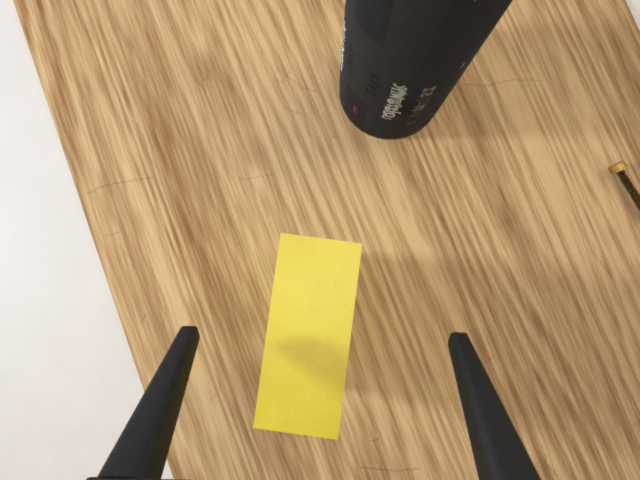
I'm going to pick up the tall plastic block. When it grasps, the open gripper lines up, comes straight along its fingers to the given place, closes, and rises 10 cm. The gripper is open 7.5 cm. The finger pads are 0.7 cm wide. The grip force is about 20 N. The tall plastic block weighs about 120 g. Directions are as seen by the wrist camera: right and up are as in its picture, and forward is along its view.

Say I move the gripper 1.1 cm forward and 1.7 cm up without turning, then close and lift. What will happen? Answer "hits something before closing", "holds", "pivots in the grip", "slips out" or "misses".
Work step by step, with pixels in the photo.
Open fingertips: (208, 273) and (439, 278)
Their height above the table: 7.8 cm
Way in: clear.
Between the pads: nothing. They close 0.1 cm short of it.
Answer: misses
